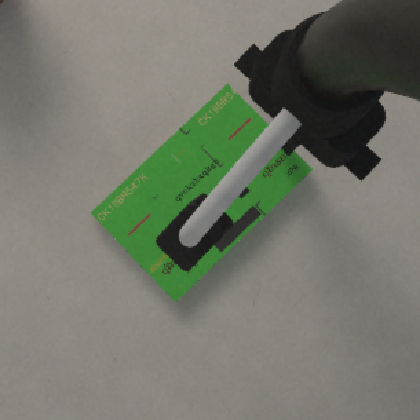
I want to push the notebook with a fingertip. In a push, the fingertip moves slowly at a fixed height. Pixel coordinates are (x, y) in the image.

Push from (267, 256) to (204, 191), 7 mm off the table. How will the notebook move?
It slides along with almost no turn.
